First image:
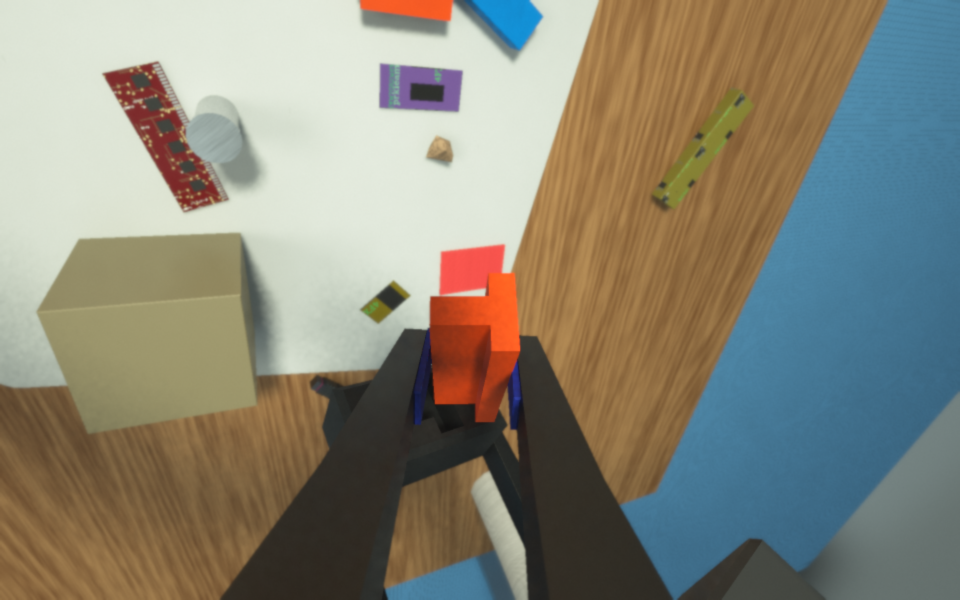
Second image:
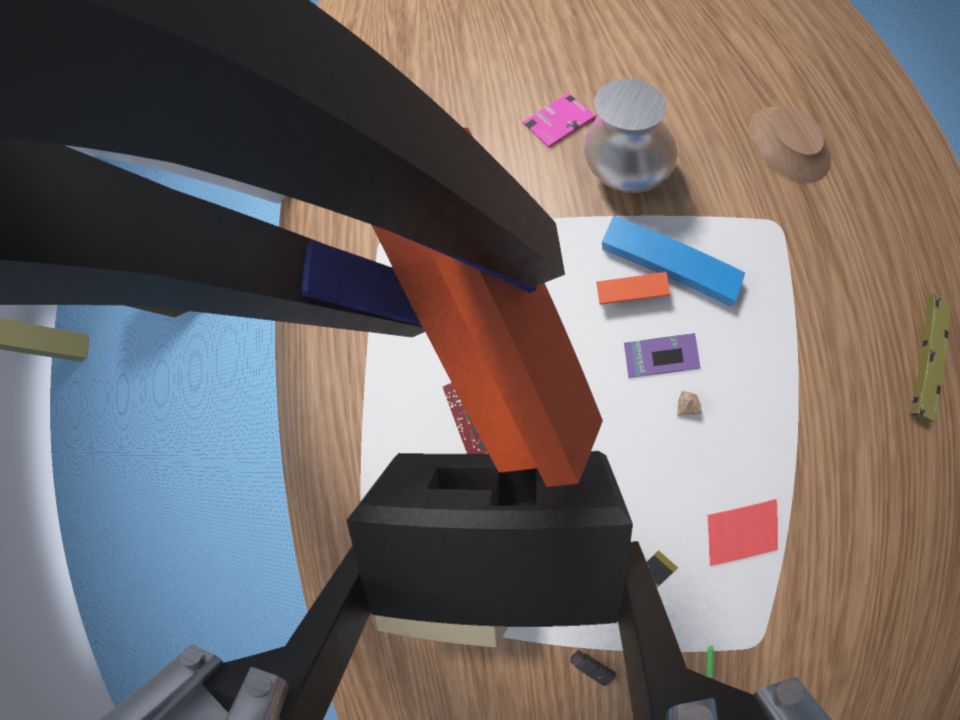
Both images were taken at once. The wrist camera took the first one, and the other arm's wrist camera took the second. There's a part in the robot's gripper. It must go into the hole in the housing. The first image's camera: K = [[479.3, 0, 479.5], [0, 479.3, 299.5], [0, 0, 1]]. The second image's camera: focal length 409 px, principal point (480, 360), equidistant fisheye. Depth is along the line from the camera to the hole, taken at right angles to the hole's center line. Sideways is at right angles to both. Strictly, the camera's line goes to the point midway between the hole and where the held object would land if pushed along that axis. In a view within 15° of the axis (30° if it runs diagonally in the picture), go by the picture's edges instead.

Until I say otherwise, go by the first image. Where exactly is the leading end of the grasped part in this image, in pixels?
(464, 393)
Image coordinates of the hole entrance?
(421, 405)
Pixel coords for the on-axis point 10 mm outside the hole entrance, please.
(430, 390)
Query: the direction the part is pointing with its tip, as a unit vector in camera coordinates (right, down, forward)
[-0.06, 0.47, 0.88]
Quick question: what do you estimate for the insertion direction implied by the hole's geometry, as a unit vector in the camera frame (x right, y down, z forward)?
[-0.35, 0.64, 0.68]
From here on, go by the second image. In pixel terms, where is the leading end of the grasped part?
(546, 456)
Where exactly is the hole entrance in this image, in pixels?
(483, 478)
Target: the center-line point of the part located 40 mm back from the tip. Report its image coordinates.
(452, 260)
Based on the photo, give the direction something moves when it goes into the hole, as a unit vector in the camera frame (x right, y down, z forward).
[0.06, 0.98, 0.19]
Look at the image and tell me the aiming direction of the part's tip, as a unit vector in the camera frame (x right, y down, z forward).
[0.43, 0.87, 0.22]
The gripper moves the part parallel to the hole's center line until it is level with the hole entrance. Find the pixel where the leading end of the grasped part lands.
(546, 483)
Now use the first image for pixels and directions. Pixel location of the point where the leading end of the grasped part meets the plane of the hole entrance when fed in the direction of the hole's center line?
(458, 402)
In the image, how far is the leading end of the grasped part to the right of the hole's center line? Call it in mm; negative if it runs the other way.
9.7
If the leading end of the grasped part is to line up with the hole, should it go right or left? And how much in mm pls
Left, 9.7 mm
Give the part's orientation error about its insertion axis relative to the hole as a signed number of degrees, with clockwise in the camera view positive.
24°
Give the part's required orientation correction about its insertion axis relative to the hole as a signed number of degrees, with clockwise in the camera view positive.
-24°
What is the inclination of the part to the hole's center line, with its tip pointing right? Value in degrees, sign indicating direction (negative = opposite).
9
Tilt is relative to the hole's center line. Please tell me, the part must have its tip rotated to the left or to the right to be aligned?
To the left.
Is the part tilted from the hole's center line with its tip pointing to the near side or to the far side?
Far side
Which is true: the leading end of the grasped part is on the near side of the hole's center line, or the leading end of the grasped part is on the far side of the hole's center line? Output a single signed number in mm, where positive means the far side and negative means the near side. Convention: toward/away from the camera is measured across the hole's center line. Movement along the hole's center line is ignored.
8.7
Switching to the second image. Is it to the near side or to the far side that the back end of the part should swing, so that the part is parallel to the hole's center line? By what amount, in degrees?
Far side, 5°
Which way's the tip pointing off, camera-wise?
Away from the camera.
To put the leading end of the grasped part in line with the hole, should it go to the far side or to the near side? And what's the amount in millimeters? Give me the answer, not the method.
Far side, 3.1 mm
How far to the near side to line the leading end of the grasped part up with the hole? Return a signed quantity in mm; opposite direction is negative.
-3.1
